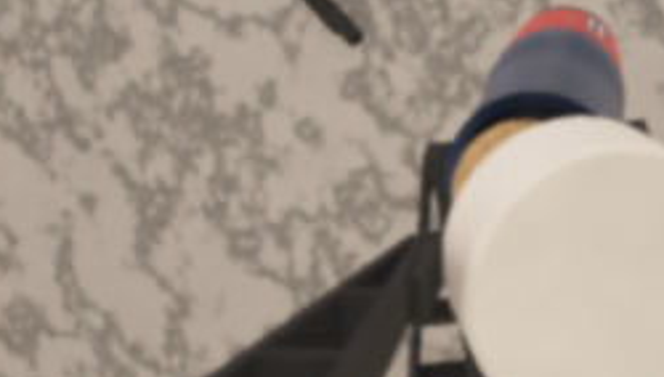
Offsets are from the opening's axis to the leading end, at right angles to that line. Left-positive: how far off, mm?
2 mm
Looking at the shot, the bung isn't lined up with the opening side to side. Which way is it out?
Left
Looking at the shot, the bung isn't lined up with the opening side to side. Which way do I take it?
Right
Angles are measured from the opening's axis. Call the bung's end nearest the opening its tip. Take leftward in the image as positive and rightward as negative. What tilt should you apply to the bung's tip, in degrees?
-19.3°
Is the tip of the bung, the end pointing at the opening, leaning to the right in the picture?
No
